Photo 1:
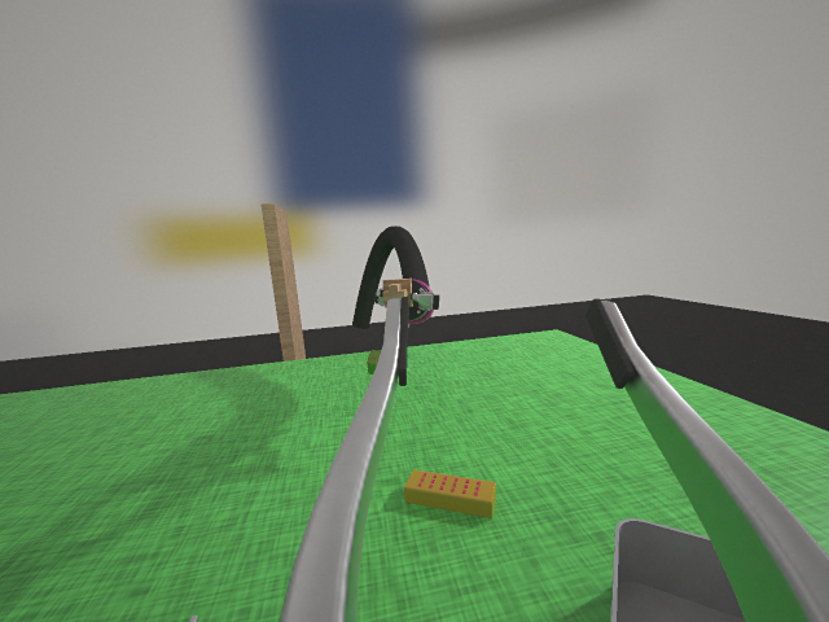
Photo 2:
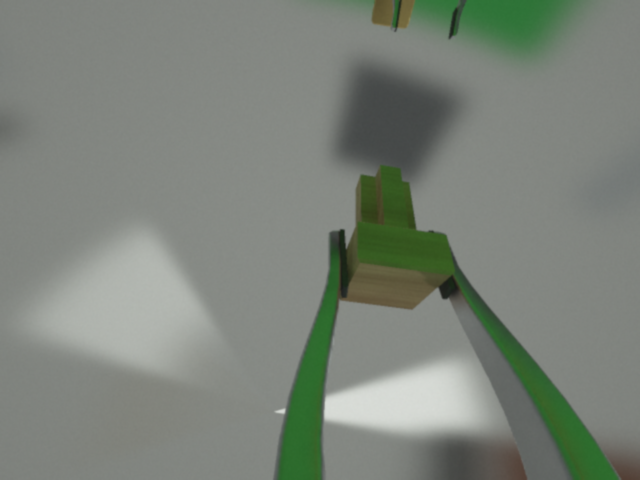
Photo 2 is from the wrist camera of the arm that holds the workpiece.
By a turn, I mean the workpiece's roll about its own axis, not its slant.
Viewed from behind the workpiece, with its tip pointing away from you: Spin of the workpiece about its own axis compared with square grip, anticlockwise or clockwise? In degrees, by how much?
clockwise, 8°
